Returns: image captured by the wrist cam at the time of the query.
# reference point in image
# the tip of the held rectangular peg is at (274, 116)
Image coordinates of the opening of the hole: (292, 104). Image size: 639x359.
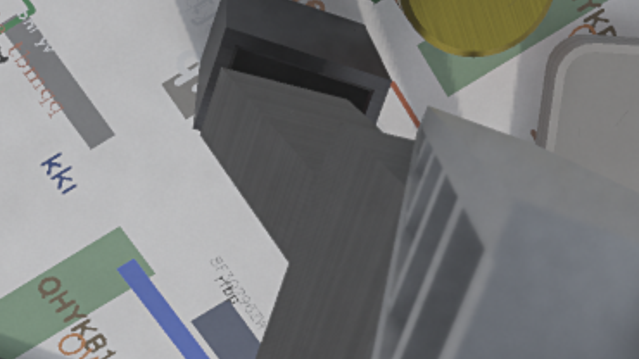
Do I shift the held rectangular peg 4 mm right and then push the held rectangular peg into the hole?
Not yet. Swing the held rectangular peg's back end 14° left and 4° towards the camera, pivoting on its tip. Then make that move, and push it straight in.
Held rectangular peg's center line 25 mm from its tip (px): (309, 155)
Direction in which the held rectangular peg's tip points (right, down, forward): [-0.37, -0.35, 0.86]
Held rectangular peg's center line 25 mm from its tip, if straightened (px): (279, 152)
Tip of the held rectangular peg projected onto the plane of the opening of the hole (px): (273, 105)
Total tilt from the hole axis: 15°
